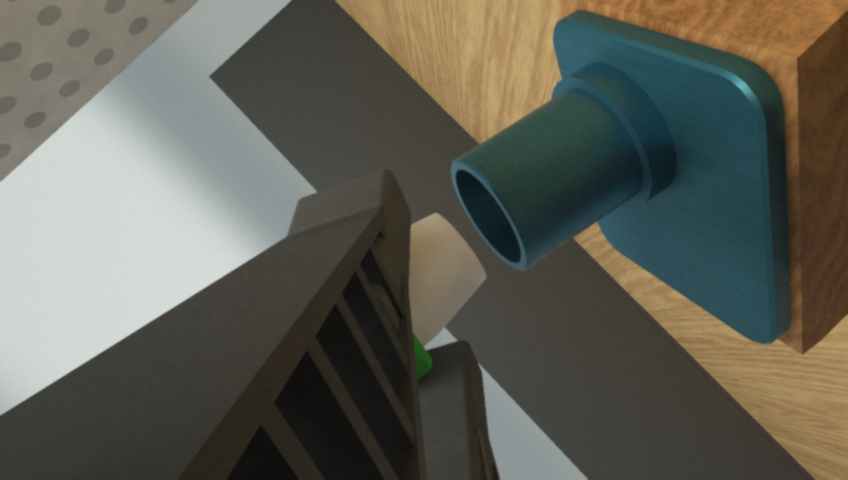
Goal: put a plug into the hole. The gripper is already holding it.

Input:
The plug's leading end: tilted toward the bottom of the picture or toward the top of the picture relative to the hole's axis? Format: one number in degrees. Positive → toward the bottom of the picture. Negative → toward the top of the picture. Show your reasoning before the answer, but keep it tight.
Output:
Leading end at (459, 246)
10 mm back along its center line: (412, 283)
If it were straight, that would be at (409, 279)
The difference has a component of 5.1 px toward the bottom of the picture
At about 6.12 px/mm, that's 5.1 / 6.12 = 0.8 mm
Its tail end leans asin(0.8 / 10) = 5° that way, so its leading end points toward the top of the picture
So: -5
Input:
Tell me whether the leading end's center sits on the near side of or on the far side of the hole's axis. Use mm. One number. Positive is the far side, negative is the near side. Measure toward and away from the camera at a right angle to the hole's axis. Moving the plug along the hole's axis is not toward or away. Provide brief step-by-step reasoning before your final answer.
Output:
Leading end at (459, 246), hole at (487, 216)
Gap along the axis ≈ 7.6 mm
Pushed straight in, it lands at (496, 221)
Its miss has a component of 5.0 px to the near side
Scale that way ≈ 1.65 px/mm
Offset = 5.0 / 1.65 = 3.0 mm
So: -3.0
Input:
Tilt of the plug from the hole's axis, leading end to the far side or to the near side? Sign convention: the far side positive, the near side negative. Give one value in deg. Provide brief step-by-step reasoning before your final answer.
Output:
Leading end at (459, 246)
10 mm back along its center line: (412, 283)
If it were straight, that would be at (409, 279)
The difference has a component of 0.4 px to the far side
At about 0.85 px/mm, that's 0.4 / 0.85 = 0.5 mm
Its tail end leans asin(0.5 / 10) = 3° that way, so its leading end points to the near side
So: -3
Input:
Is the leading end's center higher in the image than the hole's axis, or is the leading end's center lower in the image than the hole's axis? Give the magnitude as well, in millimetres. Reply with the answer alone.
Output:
1.6 mm lower
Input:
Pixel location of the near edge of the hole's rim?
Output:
(500, 207)
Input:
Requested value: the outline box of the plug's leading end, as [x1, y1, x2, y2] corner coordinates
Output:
[433, 213, 486, 279]
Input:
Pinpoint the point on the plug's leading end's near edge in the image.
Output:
(466, 242)
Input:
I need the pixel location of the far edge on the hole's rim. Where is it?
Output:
(475, 224)
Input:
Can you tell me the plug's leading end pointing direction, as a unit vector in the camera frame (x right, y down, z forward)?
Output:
[0.78, -0.61, 0.14]
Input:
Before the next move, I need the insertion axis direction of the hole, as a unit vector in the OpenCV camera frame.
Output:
[0.83, -0.53, 0.19]
